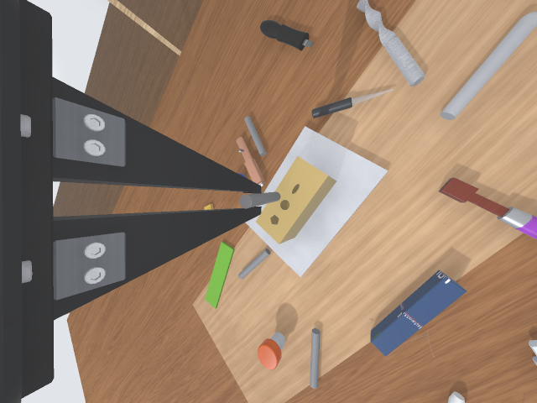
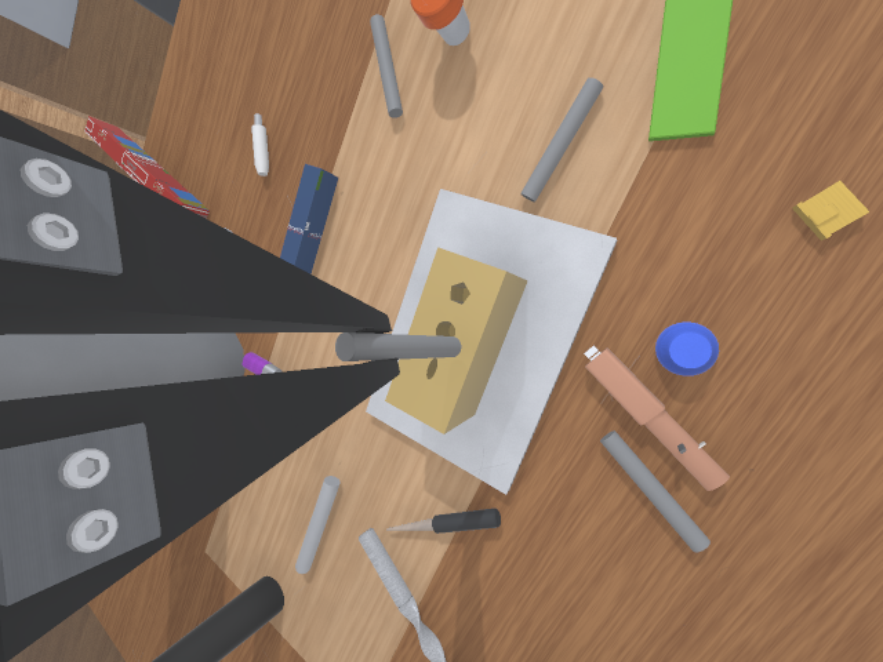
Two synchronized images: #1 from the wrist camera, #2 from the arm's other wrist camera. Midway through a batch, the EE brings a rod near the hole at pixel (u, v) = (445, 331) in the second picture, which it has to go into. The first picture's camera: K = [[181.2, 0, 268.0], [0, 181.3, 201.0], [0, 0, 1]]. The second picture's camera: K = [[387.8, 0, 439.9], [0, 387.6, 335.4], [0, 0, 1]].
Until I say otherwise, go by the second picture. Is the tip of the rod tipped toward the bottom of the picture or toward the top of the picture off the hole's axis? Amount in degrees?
Down, 4 deg
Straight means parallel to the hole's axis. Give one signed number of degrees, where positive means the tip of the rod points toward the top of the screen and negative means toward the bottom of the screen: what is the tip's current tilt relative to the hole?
-4
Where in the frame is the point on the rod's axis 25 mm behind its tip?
[420, 346]
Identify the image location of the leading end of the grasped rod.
[452, 346]
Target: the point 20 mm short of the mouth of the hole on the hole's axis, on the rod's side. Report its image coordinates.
[427, 332]
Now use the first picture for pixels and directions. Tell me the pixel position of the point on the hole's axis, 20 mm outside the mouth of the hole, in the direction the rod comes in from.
[276, 205]
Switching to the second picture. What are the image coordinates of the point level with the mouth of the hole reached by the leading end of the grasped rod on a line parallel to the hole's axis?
[459, 345]
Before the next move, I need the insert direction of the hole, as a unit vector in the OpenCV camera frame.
[0.42, -0.03, 0.91]
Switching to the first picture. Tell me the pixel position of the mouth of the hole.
[284, 204]
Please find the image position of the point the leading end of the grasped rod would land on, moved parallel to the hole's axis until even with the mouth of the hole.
[279, 196]
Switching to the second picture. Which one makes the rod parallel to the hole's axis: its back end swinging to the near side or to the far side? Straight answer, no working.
Near side
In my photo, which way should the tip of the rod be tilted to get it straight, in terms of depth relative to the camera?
Away from the camera
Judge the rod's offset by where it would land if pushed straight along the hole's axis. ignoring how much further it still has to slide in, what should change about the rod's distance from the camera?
make it farther
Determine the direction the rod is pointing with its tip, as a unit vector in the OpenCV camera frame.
[0.57, 0.02, 0.82]
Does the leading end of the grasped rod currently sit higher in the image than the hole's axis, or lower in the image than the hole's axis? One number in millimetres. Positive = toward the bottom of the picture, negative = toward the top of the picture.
7.9
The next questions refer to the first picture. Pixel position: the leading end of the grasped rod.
[276, 196]
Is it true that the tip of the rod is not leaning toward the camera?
Yes
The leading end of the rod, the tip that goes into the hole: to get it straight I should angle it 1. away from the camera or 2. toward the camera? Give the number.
2
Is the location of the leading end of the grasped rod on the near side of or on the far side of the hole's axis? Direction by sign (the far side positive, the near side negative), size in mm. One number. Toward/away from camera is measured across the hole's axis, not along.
6.3
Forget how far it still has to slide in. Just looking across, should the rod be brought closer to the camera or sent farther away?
closer
